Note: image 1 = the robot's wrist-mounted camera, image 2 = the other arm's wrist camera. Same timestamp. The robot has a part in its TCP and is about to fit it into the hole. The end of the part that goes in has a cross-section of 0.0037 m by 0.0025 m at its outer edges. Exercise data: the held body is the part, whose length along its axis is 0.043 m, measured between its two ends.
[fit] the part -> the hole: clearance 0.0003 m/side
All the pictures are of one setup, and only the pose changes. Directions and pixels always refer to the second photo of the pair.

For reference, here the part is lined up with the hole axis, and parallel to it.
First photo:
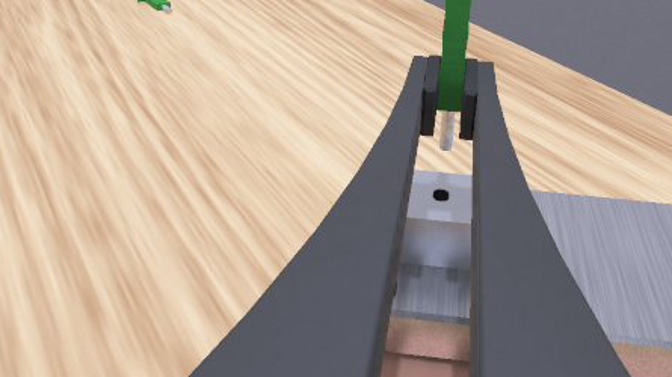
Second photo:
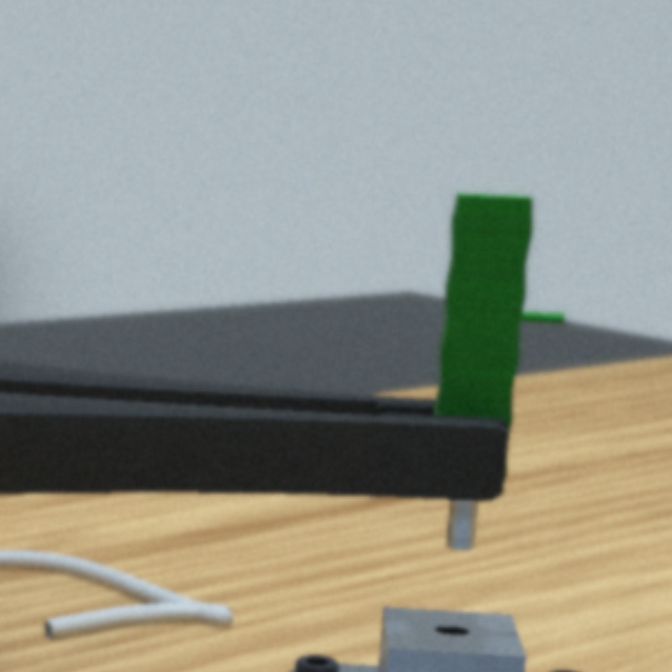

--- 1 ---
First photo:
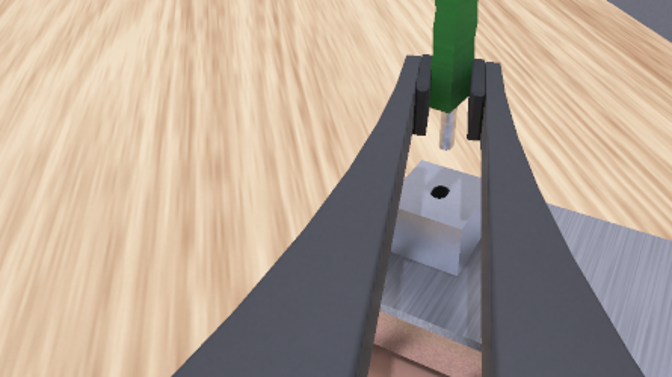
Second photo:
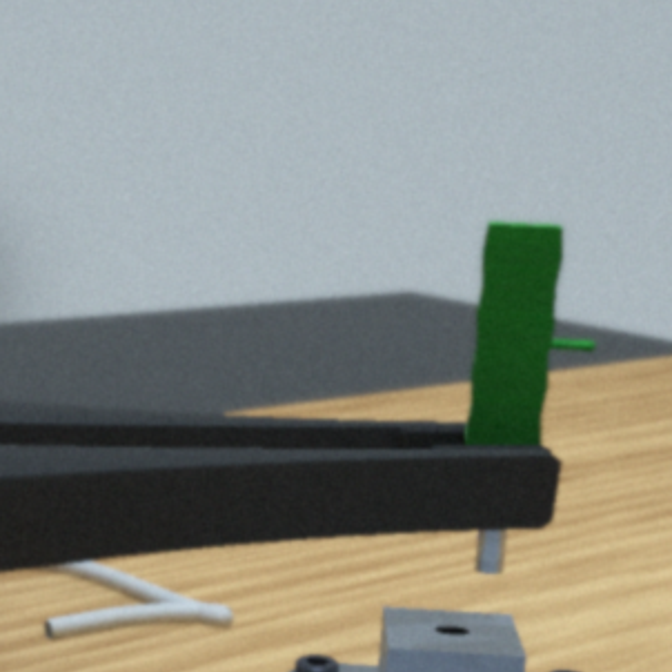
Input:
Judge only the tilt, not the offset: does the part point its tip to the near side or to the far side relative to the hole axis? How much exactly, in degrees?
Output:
0°
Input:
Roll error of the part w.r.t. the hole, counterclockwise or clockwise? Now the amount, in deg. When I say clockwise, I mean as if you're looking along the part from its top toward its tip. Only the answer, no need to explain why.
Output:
4° clockwise
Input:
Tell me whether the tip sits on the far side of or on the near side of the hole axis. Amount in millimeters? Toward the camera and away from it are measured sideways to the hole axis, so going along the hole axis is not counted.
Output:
1.4 mm to the far side
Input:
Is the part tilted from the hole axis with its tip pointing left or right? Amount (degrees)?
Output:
0°
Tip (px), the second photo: [488, 571]

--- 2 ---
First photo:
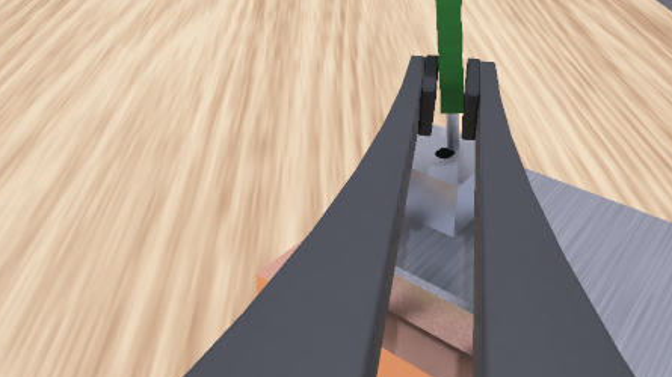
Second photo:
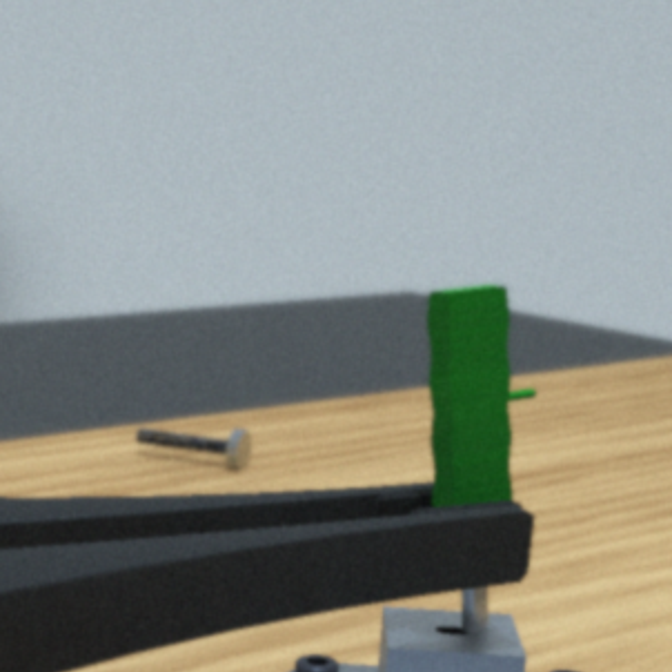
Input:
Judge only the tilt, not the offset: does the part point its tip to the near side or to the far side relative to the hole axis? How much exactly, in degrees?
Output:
3° to the near side
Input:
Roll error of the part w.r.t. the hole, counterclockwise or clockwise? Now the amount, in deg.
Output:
32° counterclockwise
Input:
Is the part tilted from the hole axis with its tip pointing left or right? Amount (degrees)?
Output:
7° right
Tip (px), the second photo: [475, 629]

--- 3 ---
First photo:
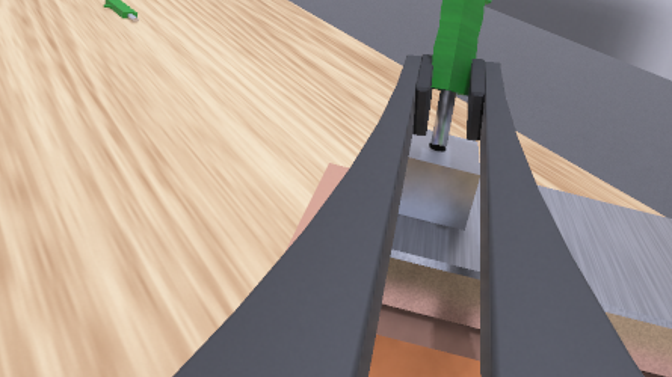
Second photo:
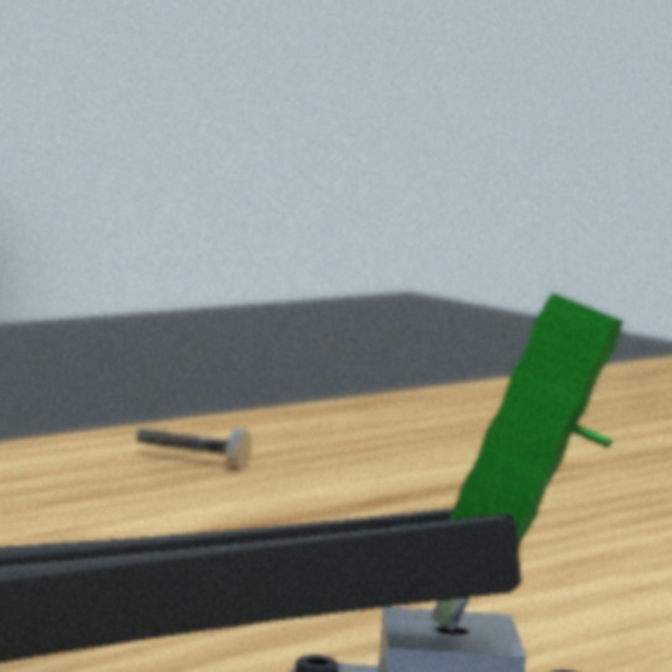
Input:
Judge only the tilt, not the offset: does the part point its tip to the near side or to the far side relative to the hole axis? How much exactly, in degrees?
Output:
6° to the near side
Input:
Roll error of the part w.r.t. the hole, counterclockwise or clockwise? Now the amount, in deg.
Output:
29° clockwise
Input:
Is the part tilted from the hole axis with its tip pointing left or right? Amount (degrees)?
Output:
18° left
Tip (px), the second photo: [443, 623]
